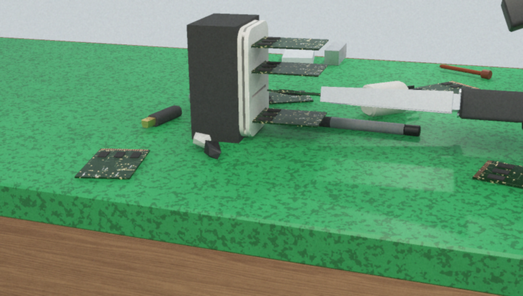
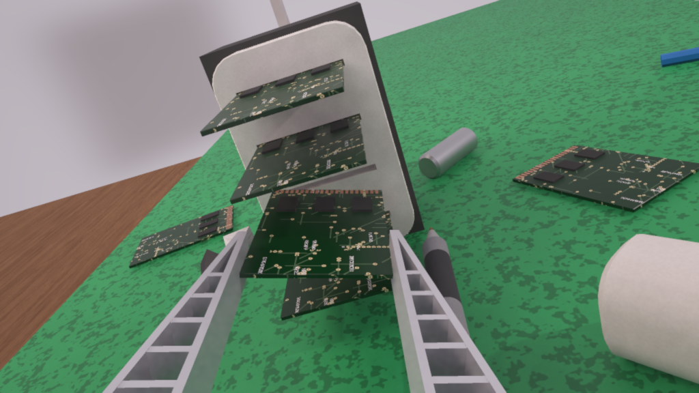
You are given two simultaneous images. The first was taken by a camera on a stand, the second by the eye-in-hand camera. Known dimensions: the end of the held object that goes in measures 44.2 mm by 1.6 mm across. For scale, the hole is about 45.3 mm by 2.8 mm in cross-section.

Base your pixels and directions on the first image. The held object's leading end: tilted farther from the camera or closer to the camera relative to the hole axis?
farther

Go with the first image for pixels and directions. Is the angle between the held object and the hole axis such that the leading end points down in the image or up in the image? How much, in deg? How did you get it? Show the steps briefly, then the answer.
Leading end at (273, 91)
30 mm back along its center line: (305, 93)
If it were straight, that would be at (305, 93)
The difference has a component of 0.3 px down in the image
At about 1.11 px/mm, that's 0.3 / 1.11 = 0.3 mm
Its rear end leans asin(0.3 / 30) = 1° that way, so its leading end points up in the image
So: up, 1°

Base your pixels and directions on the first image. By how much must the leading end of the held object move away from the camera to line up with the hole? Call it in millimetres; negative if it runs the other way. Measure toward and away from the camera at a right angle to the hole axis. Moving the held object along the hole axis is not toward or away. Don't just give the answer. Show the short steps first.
The first image: leading end at (273, 91), hole at (259, 91)
The second image: leading end at (327, 191), hole at (325, 181)
Let g be the gap along the axis, d the offset away from the first image's camera, and s the offset downward in the first image
s ≈ -0.8 mm
In the first image it looks 13.5 mm out along the axis: 0.96 g + 0.28 d = 13.5
In the second image it looks 0.9 mm across the axis (right is positive): 0.99 d + 0.12 s = 0.9
Solving: g = 13.8 mm, d = 1.0 mm
So: -1.0

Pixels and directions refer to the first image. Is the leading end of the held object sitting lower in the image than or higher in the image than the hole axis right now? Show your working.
Leading end at (273, 91), hole at (259, 91)
Gap along the axis ≈ 13.7 mm
Pushed straight in, it lands at (259, 90)
Its miss has a component of 0.8 px up in the image
Scale that way ≈ 1.09 px/mm
Offset = 0.8 / 1.09 = 0.7 mm
So: higher

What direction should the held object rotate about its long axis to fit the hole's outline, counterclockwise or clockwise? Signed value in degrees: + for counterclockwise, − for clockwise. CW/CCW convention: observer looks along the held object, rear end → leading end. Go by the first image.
17

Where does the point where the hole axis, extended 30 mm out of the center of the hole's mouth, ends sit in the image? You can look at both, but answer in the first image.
(290, 93)

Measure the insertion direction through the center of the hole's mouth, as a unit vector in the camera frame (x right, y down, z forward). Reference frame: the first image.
[-0.96, -0.08, 0.27]

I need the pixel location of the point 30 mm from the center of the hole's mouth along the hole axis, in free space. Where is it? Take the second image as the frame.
(323, 209)

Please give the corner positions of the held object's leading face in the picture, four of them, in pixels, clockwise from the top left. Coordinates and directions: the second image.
(273, 189), (381, 189), (380, 193), (274, 193)

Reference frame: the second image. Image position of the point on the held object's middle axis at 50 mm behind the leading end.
(319, 250)

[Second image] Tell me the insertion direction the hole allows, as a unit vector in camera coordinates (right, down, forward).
[-0.02, -0.37, 0.93]

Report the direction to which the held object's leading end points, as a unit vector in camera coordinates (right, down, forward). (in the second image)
[0.01, -0.38, 0.92]

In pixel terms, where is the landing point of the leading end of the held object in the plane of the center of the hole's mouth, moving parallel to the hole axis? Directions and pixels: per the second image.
(328, 179)

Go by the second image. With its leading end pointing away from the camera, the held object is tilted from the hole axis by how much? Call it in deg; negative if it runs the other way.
-1
